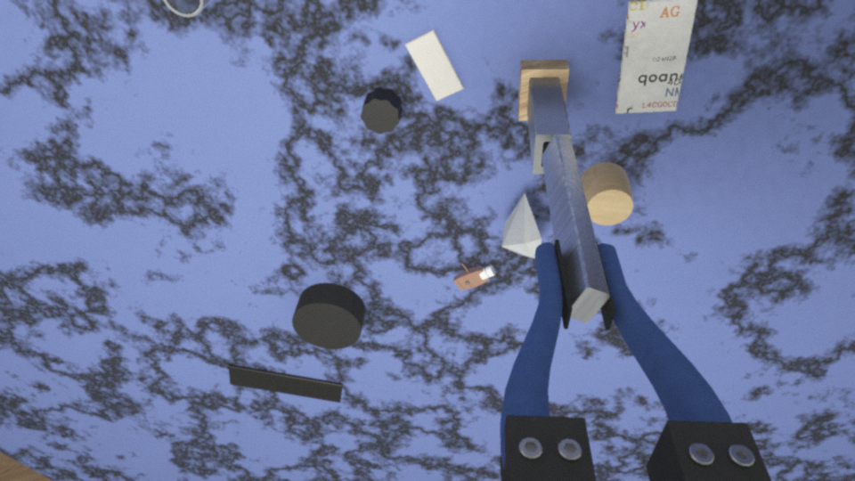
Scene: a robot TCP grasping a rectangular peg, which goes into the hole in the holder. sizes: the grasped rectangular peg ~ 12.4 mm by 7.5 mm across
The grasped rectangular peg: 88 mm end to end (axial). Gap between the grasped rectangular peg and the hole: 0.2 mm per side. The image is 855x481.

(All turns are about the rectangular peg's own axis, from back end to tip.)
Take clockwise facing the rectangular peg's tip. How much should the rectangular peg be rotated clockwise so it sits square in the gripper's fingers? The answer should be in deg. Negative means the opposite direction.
22

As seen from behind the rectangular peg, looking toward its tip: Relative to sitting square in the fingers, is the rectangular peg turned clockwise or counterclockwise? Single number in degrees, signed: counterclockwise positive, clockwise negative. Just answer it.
-22
